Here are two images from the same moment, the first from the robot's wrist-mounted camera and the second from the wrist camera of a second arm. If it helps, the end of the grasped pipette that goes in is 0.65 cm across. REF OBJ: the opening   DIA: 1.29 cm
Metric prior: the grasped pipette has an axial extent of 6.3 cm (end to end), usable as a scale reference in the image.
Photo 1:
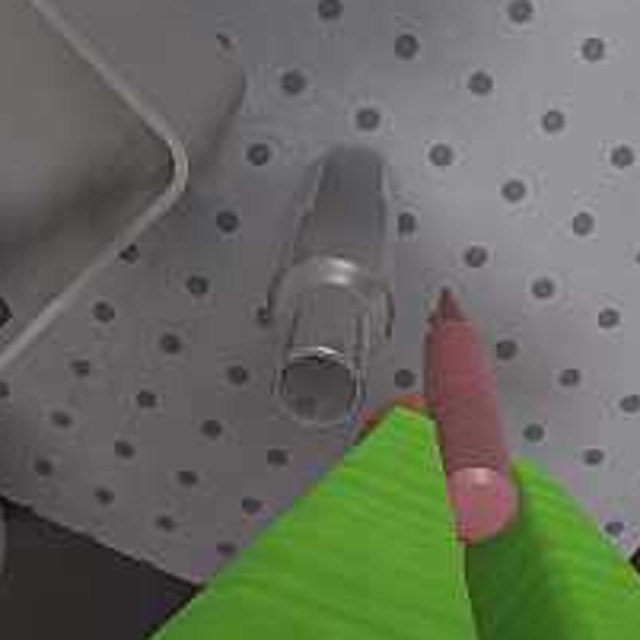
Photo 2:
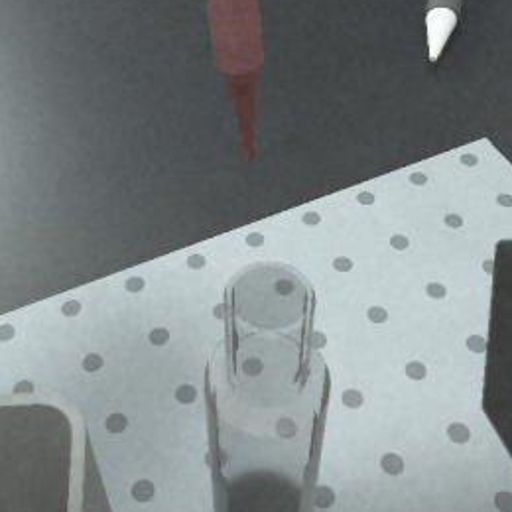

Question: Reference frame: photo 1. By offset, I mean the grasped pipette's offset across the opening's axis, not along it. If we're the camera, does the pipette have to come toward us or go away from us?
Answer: away from us

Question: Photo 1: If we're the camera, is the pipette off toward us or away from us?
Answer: toward us

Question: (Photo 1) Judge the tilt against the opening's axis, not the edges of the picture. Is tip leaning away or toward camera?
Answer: away

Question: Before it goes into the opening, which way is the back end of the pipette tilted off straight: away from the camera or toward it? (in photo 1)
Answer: The back end is tilted 7° toward the camera.

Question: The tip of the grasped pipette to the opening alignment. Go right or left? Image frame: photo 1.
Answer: Left

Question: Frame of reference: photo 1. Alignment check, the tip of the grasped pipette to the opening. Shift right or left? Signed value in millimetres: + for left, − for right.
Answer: 19.1
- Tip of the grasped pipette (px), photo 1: (445, 291)
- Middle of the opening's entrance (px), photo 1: (317, 389)
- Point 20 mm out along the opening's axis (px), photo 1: (305, 460)
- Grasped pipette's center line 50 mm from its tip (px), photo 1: (466, 448)
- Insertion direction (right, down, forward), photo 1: [-0.02, -0.30, 0.95]
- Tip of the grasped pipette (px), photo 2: (250, 160)
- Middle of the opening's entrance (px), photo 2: (269, 297)
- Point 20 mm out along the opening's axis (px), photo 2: (271, 221)
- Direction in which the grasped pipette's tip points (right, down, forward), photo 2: [0.11, 0.73, 0.67]
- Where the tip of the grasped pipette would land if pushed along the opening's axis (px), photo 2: (250, 173)
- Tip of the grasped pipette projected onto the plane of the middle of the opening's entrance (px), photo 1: (444, 281)

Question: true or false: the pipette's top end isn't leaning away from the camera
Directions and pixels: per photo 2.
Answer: false

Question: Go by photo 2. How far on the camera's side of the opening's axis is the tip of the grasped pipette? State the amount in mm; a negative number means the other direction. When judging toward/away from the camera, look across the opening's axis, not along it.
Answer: -28.2

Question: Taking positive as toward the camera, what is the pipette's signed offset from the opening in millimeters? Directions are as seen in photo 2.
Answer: -28.2 mm

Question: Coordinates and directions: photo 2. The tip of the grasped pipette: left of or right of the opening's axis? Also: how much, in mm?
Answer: Left, 3.7 mm
